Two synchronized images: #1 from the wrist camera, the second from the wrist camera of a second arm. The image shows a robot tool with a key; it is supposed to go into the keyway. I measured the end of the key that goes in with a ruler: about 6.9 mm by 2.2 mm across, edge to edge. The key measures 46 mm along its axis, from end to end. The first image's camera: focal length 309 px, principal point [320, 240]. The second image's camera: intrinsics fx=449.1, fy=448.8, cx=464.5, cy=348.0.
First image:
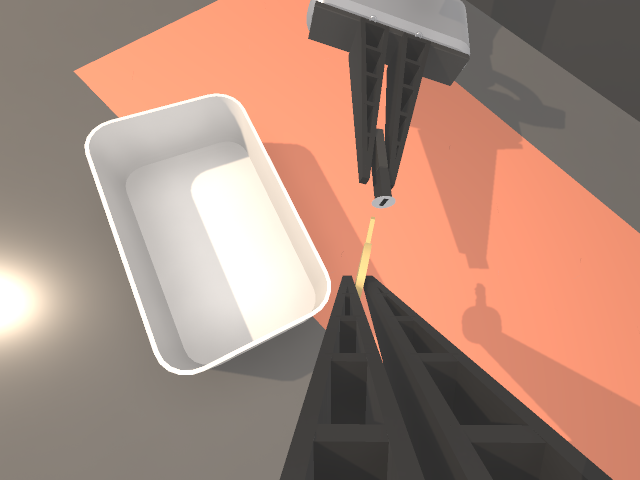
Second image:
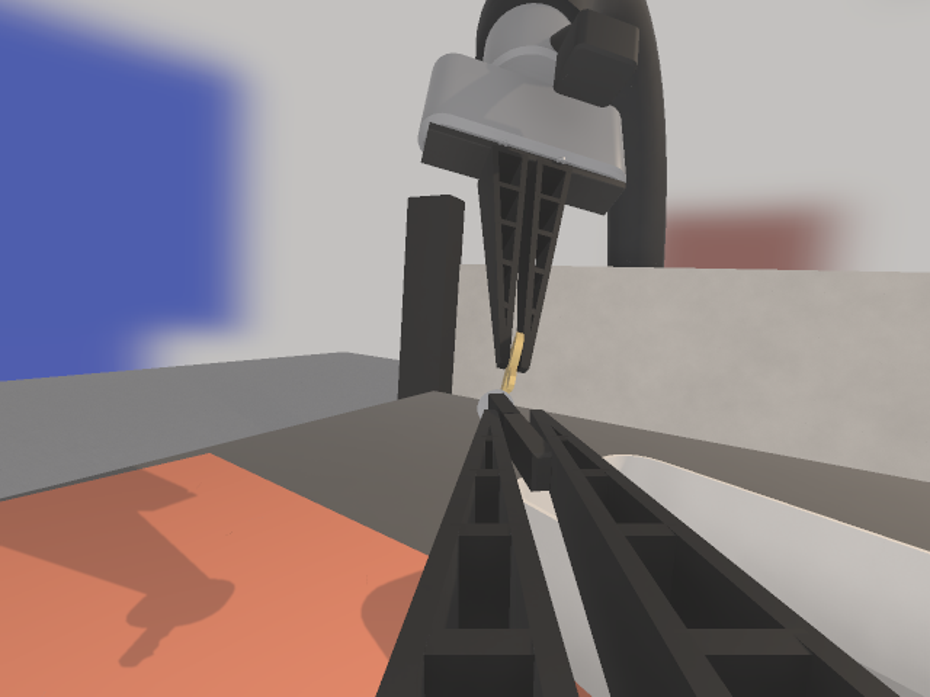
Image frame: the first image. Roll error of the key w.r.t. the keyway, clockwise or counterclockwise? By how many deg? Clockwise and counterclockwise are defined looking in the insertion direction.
Counterclockwise, 14°
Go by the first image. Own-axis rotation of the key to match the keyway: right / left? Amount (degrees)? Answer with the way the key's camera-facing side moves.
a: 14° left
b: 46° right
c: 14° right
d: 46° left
c
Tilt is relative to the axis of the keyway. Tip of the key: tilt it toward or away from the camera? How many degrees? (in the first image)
Toward, 8°
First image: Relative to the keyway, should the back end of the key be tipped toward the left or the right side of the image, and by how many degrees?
Toward the right side, 14 degrees
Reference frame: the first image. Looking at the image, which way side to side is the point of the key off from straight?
Right
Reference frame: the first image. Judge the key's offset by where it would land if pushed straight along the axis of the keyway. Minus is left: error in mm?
-6 mm
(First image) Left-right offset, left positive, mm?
6 mm
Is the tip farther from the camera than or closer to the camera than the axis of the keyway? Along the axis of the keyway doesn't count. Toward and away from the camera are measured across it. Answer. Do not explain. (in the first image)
Closer
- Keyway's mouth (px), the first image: [383, 202]
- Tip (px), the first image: [372, 217]
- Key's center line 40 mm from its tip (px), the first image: [357, 290]
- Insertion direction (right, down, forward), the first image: [-0.02, -0.91, 0.40]
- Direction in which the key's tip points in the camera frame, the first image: [0.25, -0.85, 0.46]
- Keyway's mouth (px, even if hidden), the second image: [495, 407]
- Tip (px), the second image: [510, 386]
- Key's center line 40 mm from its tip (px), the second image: [512, 360]
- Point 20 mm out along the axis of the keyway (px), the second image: [483, 390]
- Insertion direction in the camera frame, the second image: [0.17, 0.20, -0.96]
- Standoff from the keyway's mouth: 12 mm
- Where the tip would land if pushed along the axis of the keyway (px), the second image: [520, 396]
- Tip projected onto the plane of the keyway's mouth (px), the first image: [370, 197]
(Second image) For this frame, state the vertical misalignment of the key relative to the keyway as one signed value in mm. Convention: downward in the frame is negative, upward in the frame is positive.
+3 mm
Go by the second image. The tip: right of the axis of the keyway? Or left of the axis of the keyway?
Right
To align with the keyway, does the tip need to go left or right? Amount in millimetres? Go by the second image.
Left, 9 mm
